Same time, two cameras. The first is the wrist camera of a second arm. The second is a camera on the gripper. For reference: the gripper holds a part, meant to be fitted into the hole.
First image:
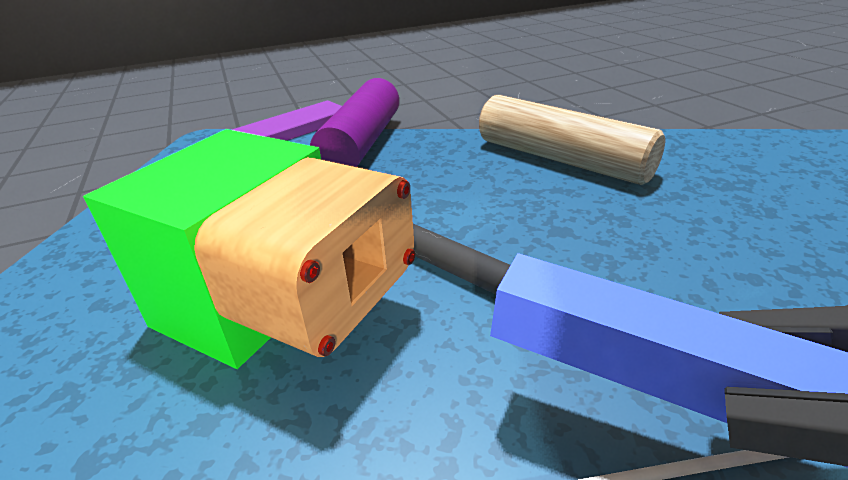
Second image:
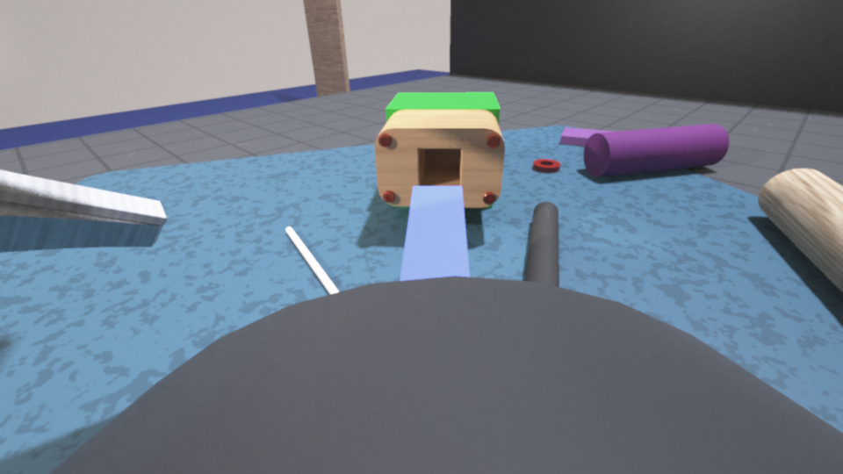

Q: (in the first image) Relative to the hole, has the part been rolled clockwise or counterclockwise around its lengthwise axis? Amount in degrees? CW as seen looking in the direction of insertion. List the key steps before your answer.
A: Across its tip, its midline runs from x=500, y=316 to x=507, y=270
Matched to the hole, that would run from x=500, y=316 to x=507, y=270
So it's rolled about 0°
Final answer: 0°
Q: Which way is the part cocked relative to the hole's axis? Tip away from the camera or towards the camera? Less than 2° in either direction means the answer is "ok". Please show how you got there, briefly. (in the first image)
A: Tip at x=504, y=294
50 mm back along its center line: x=698, y=359
If it were straight, that would be at x=702, y=353
The difference has a component of 2.1 px away from the camera
At about 0.51 px/mm, that's 2.1 / 0.51 = 4.1 mm
Its tail end leans asin(4.1 / 50) = 5° that way, so its tip points towards the camera
Final answer: Towards
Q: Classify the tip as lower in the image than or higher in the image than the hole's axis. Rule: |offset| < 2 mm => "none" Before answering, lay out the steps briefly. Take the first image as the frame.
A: Tip at x=504, y=294, hole at x=366, y=261
Gap along the axis ≈ 45.9 mm
Pushed straight in, it lands at x=367, y=253
Its miss has a component of 8.1 px up in the image
Scale that way ≈ 3.15 px/mm
Offset = 8.1 / 3.15 = 2.6 mm
Final answer: Higher
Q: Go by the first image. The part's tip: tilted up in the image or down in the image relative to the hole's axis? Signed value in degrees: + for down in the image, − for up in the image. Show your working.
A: Tip at x=504, y=294
50 mm back along its center line: x=698, y=359
If it were straight, that would be at x=702, y=353
The difference has a component of 6.9 px down in the image
At about 4.16 px/mm, that's 6.9 / 4.16 = 1.7 mm
Its tail end leans asin(1.7 / 50) = 2° that way, so its tip points up in the image
Final answer: -2
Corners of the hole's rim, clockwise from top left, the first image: x=343, y=253, x=380, y=220, x=385, y=269, x=352, y=303
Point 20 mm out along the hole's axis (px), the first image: x=421, y=278
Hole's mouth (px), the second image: x=439, y=169
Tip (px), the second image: x=437, y=207
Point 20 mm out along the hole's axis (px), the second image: x=437, y=186
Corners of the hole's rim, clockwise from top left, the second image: x=418, y=149, x=461, y=149, x=459, y=189, x=419, y=188
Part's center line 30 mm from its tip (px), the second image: x=436, y=256
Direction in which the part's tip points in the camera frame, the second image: [0.05, -0.57, 0.82]
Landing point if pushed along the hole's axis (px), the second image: x=442, y=165
